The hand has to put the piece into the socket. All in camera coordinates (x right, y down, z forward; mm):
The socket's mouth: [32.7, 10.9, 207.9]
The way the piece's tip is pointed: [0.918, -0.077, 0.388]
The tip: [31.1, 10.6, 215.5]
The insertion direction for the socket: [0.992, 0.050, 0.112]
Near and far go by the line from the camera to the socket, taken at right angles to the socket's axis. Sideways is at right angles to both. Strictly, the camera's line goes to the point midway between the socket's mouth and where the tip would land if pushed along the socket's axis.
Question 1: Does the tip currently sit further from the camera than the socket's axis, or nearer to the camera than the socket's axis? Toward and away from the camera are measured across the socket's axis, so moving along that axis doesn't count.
Further
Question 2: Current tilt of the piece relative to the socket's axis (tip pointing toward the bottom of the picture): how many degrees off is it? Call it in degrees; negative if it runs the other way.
-8
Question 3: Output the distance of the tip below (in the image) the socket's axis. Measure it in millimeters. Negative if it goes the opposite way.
-1
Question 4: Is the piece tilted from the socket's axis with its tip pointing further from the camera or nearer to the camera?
Further
